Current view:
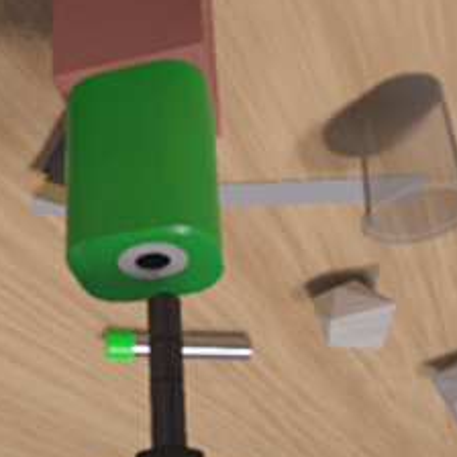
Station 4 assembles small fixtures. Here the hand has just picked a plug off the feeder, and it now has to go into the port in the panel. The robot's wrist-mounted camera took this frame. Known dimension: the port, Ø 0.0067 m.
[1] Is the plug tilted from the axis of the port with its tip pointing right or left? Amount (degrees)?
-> 0 degrees

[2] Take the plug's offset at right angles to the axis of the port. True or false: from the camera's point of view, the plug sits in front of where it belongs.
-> False

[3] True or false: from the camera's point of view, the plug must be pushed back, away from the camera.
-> False

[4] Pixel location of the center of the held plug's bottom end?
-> (163, 297)

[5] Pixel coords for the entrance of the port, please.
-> (152, 261)

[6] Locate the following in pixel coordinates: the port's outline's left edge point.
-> (134, 262)

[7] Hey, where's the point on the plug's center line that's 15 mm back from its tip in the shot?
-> (166, 373)

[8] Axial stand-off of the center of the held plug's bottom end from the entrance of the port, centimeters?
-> 0.6 cm

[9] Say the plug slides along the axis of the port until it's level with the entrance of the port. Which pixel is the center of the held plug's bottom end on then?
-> (162, 270)

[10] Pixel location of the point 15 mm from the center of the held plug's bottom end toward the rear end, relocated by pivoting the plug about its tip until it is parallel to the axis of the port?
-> (166, 373)

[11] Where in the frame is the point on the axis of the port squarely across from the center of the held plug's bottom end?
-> (153, 289)
